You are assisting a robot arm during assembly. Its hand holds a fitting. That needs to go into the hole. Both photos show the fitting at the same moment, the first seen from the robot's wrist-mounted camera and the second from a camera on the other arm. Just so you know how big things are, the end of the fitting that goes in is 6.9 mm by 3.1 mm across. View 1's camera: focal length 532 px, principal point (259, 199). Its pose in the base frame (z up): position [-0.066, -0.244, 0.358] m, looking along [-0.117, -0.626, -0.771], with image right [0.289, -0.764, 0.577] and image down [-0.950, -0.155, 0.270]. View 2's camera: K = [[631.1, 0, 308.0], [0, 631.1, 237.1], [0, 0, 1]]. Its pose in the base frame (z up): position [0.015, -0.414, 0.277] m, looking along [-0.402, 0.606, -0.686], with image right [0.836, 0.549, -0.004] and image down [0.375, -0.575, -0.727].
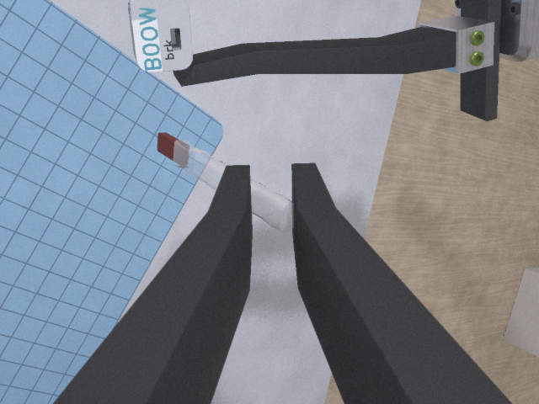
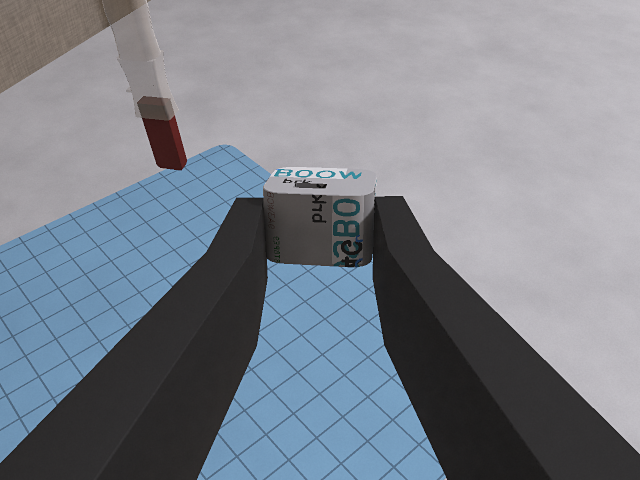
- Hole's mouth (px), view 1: (175, 39)
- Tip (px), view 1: (160, 141)
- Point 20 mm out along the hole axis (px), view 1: (184, 48)
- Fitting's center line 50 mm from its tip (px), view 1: (239, 188)
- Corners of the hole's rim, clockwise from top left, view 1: (169, 28), (179, 27), (181, 49), (172, 50)
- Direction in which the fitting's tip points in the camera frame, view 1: [-0.58, -0.35, 0.73]
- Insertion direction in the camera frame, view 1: [-0.27, -0.40, 0.88]
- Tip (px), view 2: (172, 165)
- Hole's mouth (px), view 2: (310, 185)
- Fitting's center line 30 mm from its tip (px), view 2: (138, 47)
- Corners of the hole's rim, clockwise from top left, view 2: (295, 182), (327, 183), (325, 188), (292, 187)
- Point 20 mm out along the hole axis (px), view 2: (308, 92)
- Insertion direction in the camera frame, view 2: [0.01, 0.92, 0.40]
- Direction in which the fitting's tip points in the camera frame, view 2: [0.09, 0.73, 0.68]
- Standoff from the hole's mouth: 0.7 mm
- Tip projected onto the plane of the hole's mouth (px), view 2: (173, 168)
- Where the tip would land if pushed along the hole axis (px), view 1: (160, 140)

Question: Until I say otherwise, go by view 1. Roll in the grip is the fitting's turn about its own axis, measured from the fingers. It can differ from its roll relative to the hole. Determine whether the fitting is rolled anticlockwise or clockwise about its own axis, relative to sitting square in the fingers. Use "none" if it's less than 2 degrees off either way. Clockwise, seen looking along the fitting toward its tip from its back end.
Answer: Clockwise

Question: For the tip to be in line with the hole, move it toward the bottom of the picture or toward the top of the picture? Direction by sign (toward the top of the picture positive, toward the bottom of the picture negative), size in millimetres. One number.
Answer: 34.5

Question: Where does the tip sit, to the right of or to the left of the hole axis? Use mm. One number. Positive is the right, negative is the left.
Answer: -7.7

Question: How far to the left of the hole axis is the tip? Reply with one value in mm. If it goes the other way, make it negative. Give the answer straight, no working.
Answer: 7.7

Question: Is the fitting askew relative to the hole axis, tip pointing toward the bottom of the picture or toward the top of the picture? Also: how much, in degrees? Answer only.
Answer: Up, 1 degree

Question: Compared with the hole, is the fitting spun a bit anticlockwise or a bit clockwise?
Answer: clockwise

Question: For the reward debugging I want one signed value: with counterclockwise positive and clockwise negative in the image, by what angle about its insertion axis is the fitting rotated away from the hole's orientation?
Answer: -10°

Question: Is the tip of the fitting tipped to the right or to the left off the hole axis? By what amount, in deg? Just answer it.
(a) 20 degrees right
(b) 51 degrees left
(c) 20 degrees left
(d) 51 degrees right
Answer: c

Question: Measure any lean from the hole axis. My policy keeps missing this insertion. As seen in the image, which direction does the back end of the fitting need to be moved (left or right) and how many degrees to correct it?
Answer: Left, 20 degrees

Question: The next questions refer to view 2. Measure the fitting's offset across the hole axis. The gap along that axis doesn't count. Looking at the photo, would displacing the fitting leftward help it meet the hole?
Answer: No

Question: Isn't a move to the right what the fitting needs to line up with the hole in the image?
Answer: Yes

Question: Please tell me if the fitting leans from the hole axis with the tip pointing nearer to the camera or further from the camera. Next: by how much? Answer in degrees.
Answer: Further, 19 degrees

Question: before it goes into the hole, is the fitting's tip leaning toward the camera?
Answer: no

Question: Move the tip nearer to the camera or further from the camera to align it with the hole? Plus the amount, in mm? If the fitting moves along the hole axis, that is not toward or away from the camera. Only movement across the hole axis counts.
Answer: Nearer, 17.7 mm
